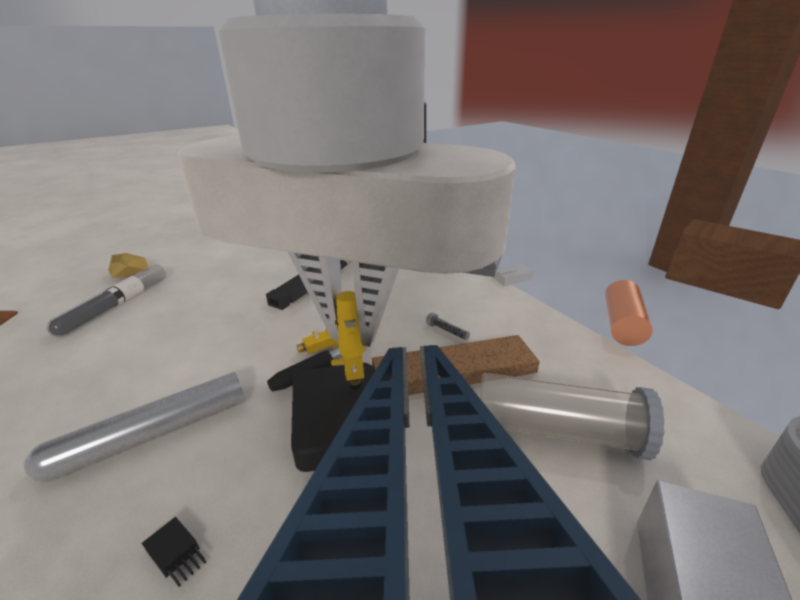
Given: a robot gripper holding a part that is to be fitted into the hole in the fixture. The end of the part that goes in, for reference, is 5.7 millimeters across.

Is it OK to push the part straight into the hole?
Yes. It's lined up and straight, so push it straight in.
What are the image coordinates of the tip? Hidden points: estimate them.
[355, 381]
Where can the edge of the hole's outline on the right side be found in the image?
[361, 384]
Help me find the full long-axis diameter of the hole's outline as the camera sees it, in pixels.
12
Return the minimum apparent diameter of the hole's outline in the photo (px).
8
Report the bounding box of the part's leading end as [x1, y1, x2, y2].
[349, 378, 360, 385]
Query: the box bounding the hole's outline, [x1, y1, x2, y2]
[349, 380, 361, 388]
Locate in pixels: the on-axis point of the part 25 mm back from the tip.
[351, 344]
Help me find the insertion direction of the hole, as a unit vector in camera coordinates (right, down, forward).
[0.02, 0.85, 0.52]
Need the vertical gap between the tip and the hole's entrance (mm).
2.0
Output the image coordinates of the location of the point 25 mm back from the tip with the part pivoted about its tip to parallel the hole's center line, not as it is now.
[351, 344]
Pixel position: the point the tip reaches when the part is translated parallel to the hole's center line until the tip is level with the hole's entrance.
[355, 384]
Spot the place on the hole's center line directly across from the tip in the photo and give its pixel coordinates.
[355, 381]
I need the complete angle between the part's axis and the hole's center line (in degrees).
0.3
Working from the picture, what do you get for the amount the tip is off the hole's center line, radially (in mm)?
0.2
